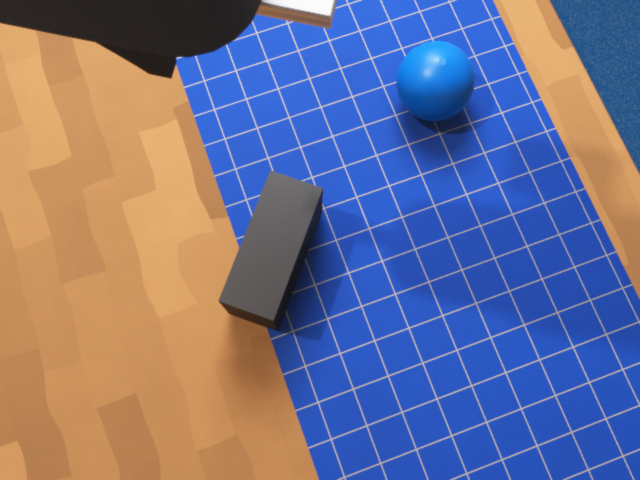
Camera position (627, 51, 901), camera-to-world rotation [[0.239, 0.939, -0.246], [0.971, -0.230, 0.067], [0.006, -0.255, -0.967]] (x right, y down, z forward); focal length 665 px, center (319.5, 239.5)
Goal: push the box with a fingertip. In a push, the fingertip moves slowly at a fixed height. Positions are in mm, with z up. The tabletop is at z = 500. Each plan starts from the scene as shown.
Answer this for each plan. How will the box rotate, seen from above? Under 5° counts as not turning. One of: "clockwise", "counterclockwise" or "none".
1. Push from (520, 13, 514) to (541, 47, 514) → counterclockwise
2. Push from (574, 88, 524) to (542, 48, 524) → clockwise
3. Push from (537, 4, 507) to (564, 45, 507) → counterclockwise
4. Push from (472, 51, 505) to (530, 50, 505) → clockwise
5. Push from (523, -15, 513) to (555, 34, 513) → counterclockwise
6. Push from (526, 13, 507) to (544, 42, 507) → counterclockwise
